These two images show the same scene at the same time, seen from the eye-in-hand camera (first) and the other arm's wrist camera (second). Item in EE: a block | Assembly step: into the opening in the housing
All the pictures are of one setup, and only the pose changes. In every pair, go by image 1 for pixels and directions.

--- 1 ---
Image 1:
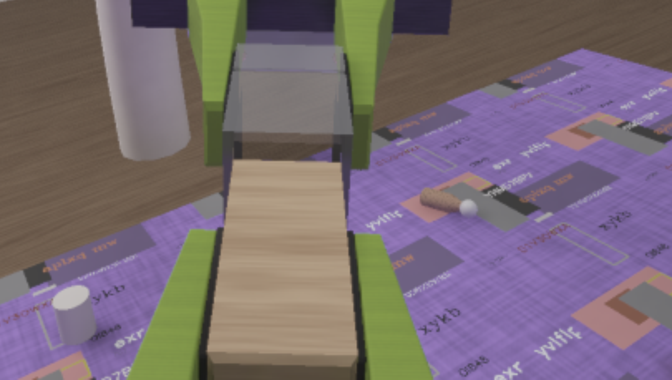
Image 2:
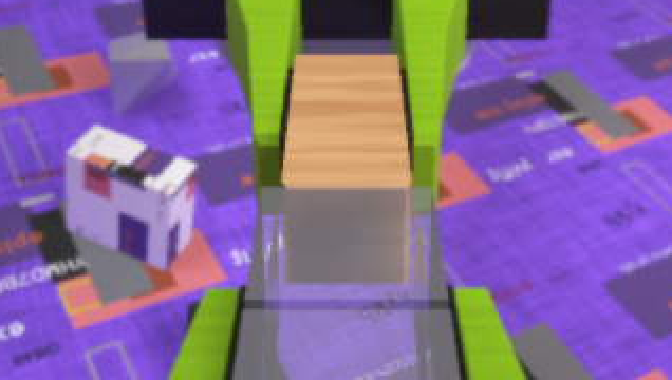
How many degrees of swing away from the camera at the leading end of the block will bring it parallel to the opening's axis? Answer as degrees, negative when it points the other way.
0

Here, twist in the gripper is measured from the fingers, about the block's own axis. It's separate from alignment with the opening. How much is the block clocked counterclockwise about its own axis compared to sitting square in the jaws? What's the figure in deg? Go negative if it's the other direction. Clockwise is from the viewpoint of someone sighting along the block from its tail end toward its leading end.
0

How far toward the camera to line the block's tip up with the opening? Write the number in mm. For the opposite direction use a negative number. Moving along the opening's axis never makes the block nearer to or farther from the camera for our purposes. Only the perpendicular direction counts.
0

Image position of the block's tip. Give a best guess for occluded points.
[286, 201]

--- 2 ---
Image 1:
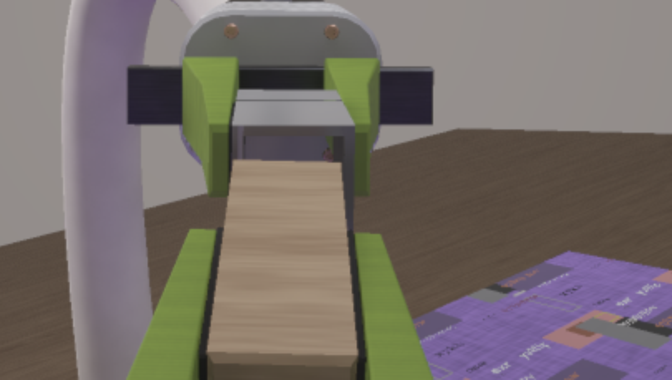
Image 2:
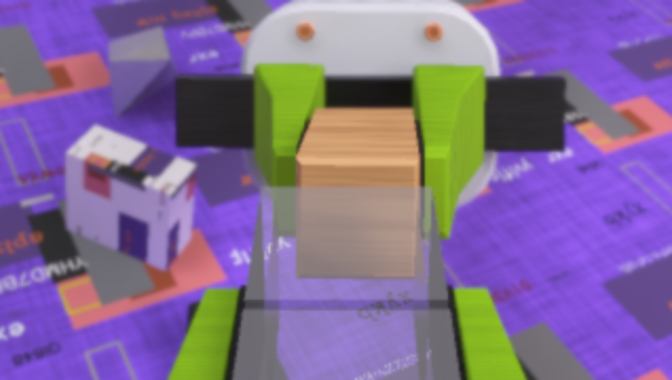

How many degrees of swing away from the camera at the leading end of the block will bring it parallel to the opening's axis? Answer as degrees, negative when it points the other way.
19

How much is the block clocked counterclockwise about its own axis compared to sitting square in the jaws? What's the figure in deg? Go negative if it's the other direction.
0

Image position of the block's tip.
[286, 201]

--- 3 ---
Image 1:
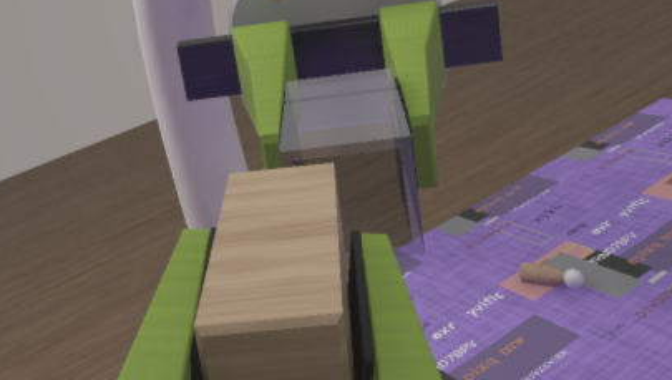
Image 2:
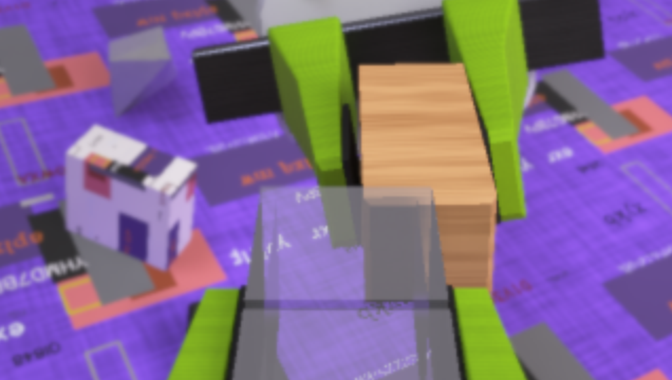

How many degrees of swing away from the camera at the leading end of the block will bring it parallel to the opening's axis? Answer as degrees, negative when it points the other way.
0

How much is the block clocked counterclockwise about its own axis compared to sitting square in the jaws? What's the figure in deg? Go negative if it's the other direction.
9

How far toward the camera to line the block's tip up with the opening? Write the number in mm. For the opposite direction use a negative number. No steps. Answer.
2

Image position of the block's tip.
[288, 213]

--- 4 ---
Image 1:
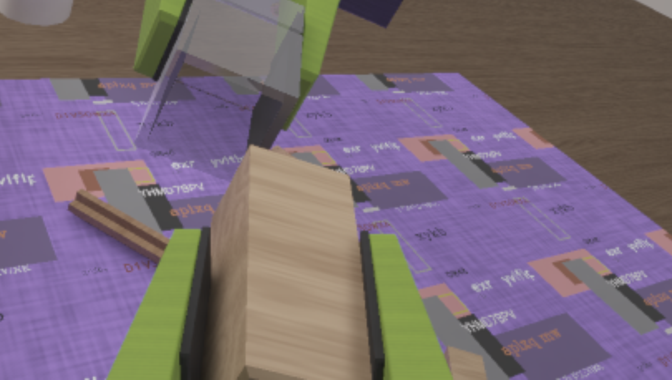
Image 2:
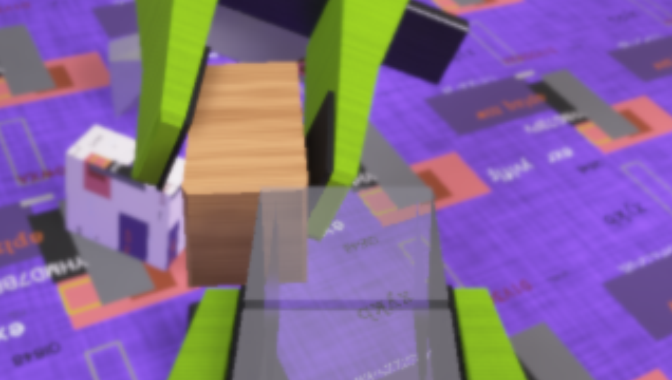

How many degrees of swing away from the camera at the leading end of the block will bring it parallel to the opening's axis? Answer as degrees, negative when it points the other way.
2

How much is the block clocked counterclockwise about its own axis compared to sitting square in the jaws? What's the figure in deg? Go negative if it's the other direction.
-22

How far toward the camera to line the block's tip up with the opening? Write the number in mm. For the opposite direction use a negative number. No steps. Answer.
8

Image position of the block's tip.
[279, 193]

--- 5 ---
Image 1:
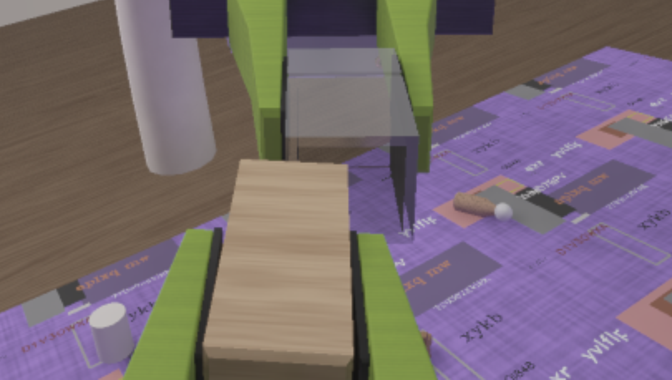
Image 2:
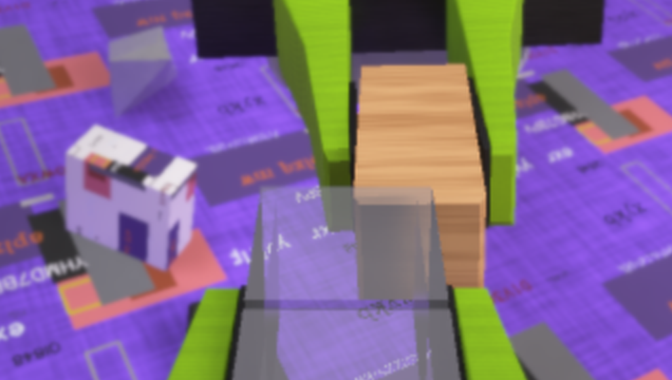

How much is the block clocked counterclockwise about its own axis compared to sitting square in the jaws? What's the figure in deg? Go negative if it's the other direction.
0

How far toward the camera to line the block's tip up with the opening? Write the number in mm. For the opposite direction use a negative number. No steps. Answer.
1

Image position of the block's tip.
[292, 202]
